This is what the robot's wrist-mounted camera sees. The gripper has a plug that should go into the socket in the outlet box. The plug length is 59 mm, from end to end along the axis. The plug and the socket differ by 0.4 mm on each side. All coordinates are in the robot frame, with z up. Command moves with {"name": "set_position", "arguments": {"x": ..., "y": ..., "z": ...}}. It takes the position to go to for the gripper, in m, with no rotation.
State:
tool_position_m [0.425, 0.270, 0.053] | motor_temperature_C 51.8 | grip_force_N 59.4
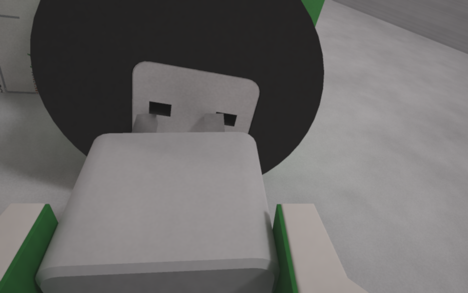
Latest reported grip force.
59.4 N
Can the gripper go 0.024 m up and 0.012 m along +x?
{"name": "set_position", "arguments": {"x": 0.437, "y": 0.270, "z": 0.077}}
